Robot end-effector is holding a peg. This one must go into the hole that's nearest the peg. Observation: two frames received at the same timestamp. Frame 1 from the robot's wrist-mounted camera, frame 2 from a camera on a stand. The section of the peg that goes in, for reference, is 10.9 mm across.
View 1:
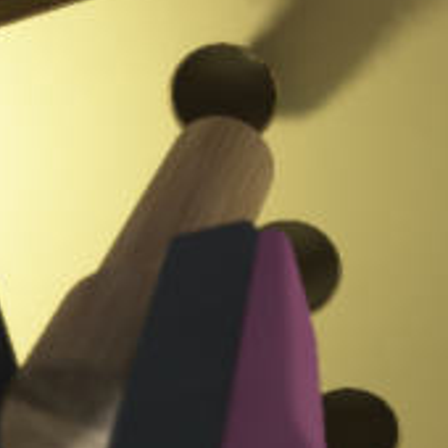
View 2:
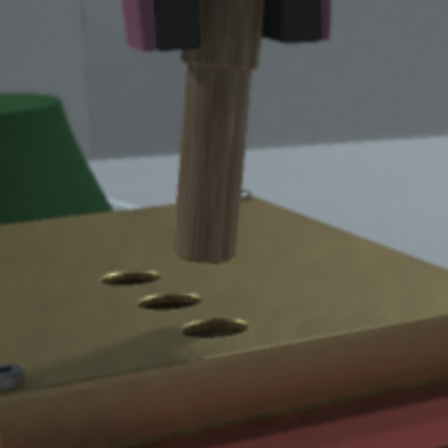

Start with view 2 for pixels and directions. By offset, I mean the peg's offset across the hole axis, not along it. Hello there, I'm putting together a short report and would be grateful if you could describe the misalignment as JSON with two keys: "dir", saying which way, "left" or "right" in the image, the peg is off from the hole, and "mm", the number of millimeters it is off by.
{"dir": "left", "mm": 1.1}
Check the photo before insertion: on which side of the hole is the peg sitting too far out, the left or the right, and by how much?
The left, 1.1 mm
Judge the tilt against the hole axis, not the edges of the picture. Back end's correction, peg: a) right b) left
b
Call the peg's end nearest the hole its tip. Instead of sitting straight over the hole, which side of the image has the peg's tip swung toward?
Left
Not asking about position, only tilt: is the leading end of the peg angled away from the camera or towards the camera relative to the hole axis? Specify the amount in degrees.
3.3° towards
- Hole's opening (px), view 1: (223, 96)
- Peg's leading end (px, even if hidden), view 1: (223, 161)
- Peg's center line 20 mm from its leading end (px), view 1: (174, 257)
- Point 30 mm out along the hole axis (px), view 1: (194, 211)
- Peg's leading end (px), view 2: (204, 258)
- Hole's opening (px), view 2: (214, 327)
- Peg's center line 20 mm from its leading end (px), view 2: (213, 143)
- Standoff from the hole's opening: 11.6 mm
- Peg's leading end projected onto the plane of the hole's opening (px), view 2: (207, 323)
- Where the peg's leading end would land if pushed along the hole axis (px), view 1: (233, 120)
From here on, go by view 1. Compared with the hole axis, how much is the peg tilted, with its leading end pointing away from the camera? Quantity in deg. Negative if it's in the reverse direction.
-4.7
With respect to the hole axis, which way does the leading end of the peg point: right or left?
Right
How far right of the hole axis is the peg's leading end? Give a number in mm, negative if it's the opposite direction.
1.6
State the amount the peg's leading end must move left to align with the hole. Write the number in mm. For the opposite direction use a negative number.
1.6
